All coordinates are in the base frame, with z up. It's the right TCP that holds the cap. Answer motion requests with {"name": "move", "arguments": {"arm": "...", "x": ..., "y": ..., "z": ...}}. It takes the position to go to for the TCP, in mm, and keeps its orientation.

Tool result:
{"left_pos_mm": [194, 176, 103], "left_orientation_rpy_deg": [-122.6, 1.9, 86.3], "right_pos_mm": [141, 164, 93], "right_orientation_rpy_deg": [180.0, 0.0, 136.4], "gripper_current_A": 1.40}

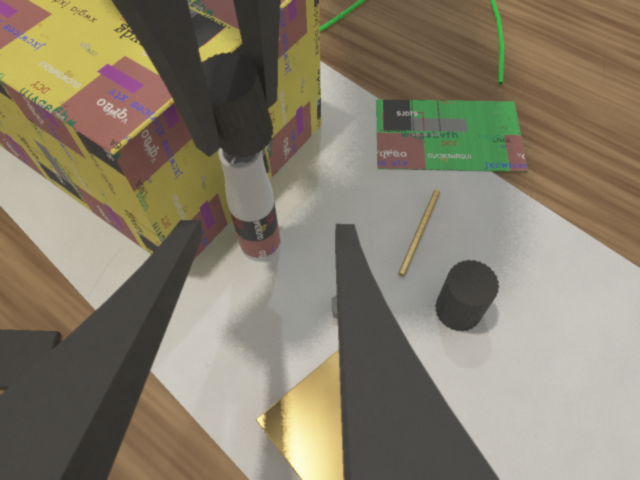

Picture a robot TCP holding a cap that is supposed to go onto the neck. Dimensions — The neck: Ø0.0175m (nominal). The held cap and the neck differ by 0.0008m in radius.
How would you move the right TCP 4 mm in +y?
{"name": "move", "arguments": {"arm": "right", "x": 141, "y": 168, "z": 93}}
